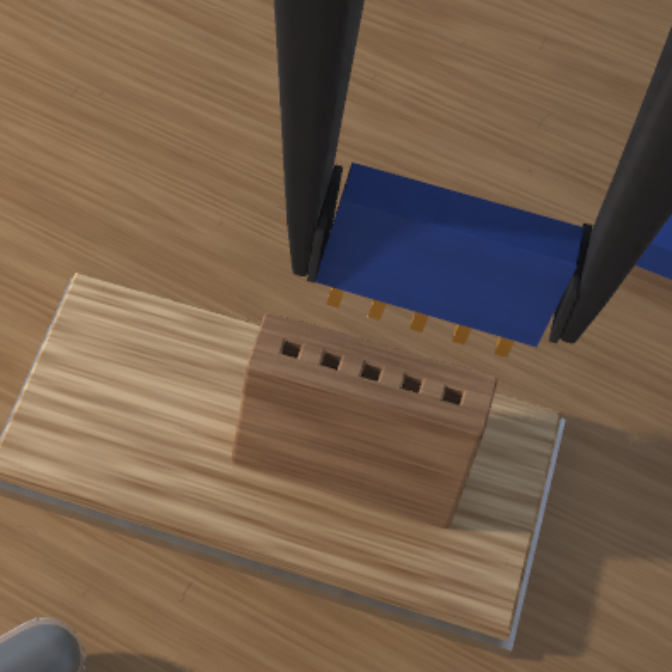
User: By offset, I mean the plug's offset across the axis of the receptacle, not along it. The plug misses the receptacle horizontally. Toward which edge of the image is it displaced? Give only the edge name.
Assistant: right

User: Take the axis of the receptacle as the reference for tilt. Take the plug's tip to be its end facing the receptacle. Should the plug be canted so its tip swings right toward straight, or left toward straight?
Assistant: Right

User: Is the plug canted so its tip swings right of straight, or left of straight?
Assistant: Left

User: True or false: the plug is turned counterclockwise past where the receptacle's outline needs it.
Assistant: True

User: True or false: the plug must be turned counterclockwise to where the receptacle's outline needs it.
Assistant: False

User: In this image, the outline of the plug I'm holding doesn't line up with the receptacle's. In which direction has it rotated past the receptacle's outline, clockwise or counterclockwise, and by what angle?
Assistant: Counterclockwise, 1.8°.
